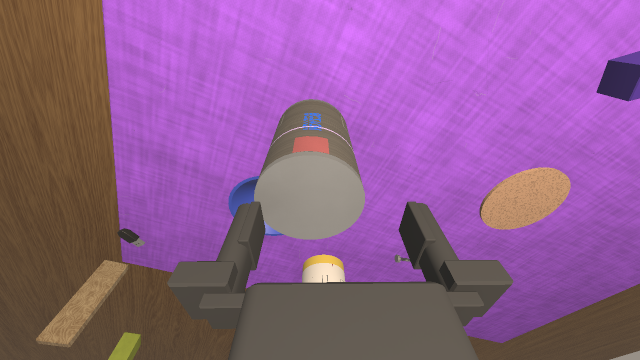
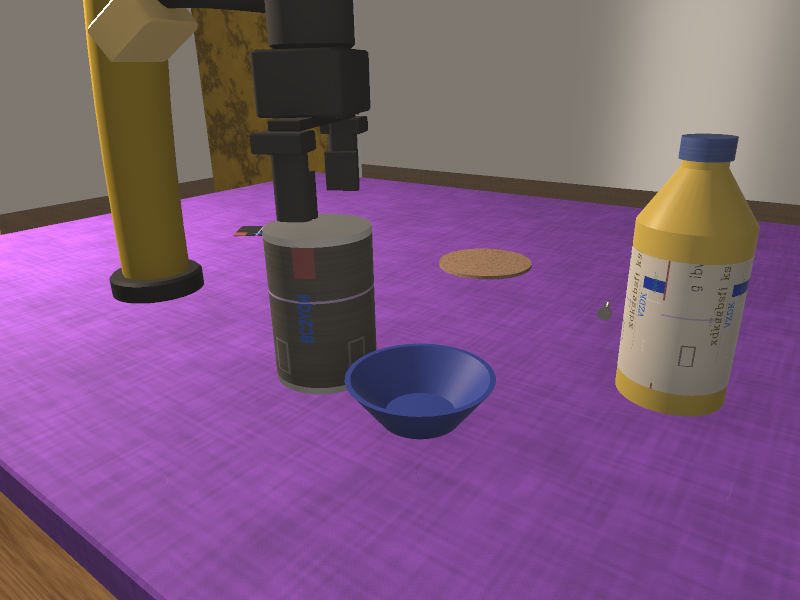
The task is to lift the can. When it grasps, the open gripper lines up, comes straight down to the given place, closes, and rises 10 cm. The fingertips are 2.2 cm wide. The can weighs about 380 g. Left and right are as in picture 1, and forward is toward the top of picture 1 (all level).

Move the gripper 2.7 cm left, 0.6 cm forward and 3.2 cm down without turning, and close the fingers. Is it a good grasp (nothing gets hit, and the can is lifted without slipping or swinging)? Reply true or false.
false

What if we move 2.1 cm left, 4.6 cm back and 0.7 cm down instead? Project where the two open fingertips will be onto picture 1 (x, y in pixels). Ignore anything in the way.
[246, 252] and [360, 252]

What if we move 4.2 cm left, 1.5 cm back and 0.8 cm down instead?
[207, 224] and [333, 223]

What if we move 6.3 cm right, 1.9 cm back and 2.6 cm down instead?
[355, 208] and [467, 208]

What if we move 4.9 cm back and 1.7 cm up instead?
[268, 284] and [394, 283]
